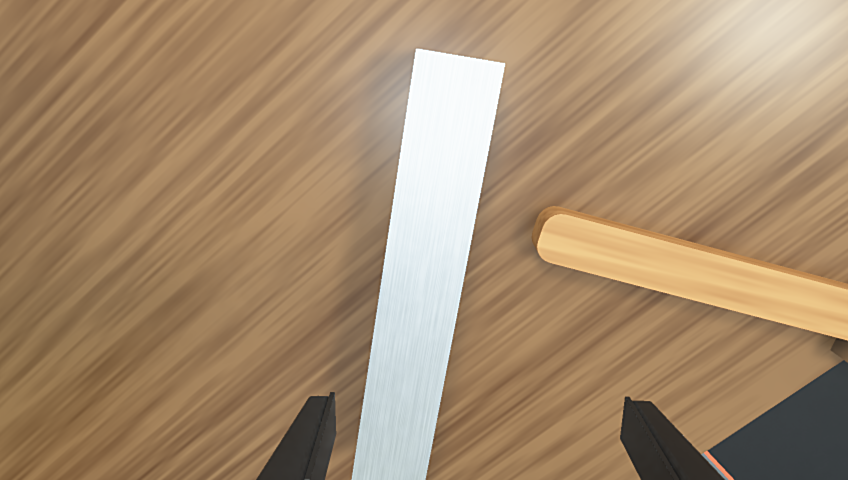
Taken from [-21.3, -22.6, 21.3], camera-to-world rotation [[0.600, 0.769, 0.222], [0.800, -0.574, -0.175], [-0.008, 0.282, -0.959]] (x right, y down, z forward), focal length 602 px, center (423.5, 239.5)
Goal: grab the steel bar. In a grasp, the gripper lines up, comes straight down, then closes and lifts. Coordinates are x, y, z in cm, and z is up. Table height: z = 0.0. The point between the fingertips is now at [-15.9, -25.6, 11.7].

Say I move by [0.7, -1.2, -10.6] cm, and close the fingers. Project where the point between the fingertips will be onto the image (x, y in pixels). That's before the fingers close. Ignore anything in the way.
[440, 279]

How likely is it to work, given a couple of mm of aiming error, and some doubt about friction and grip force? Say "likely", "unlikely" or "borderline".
likely

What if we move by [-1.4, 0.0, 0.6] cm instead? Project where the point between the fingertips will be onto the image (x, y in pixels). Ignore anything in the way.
[431, 373]
